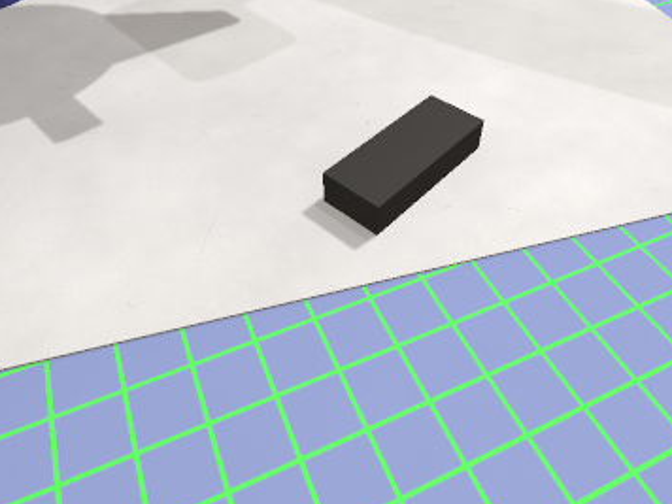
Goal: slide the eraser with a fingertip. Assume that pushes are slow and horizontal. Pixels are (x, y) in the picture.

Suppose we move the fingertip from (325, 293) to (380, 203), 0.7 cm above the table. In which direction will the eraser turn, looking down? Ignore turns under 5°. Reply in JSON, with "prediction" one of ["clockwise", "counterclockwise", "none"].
{"prediction": "none"}

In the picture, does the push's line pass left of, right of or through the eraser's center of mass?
Through it
